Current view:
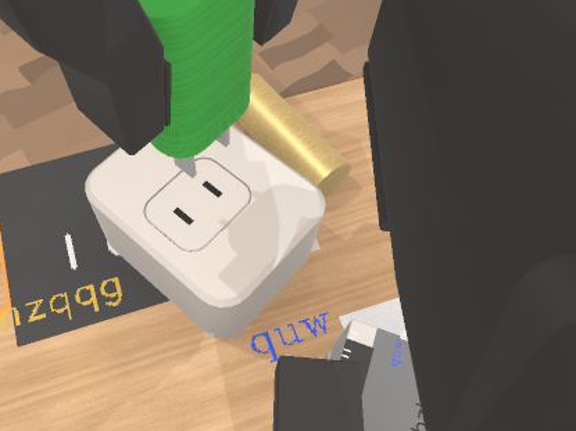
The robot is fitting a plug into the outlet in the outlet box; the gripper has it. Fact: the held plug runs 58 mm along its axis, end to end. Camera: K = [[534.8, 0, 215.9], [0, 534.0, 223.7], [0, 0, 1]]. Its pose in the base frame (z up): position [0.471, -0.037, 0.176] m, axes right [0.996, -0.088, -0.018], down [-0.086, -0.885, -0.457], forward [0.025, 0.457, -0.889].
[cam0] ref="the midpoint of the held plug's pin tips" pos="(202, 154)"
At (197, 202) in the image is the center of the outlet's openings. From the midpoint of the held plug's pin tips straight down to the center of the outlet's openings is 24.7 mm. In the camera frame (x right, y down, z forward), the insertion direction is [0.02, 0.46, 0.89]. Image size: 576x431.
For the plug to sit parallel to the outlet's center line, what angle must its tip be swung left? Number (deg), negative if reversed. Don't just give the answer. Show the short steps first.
Tip at (202, 154)
30 mm back along its center line: (195, 76)
If it were straight, that would be at (196, 73)
The difference has a component of 1.5 px left
At about 4.72 px/mm, that's 1.5 / 4.72 = 0.3 mm
Its top leans asin(0.3 / 30) = 1° that way, so its tip points right
Final answer: +1
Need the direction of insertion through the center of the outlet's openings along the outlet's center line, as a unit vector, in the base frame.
[0.00, 0.00, -1.00]
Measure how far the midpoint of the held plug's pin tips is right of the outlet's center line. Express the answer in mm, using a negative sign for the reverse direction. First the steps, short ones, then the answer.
Tip at (202, 154), outlet at (197, 202)
Gap along the axis ≈ 24.7 mm
Pushed straight in, it lands at (205, 201)
Its miss has a component of 7.9 px right
Scale that way ≈ 3.3 px/mm
Offset = 7.9 / 3.3 = 2.4 mm
Final answer: +2.4
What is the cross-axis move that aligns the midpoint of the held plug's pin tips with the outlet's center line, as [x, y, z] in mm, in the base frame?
[-2.4, -0.1, 0.0]
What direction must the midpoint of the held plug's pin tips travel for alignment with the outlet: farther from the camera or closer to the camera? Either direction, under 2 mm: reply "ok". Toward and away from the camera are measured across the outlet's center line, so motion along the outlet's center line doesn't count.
ok
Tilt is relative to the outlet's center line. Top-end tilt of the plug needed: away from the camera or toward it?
The top end needs tilting 2° away from the camera.
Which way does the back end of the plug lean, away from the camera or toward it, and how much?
Toward the camera, 2 degrees.
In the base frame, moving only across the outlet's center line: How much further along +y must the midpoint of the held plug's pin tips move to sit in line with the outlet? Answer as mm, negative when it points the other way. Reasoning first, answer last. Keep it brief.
Move right ≈ -2.4 mm, along [1.00, 0.00, 0.00]
Move farther from the camera ≈ -0.1 mm, along [0.00, 1.00, 0.00]
y: -2.4 × 0.0 + -0.1 × 1.0 = -0.1 mm
Final answer: -0.1
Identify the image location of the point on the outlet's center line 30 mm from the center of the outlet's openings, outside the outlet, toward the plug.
(192, 143)
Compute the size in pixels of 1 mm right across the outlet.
3.3
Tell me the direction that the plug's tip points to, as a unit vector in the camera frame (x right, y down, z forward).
[0.03, 0.43, 0.90]
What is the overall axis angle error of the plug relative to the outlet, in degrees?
2
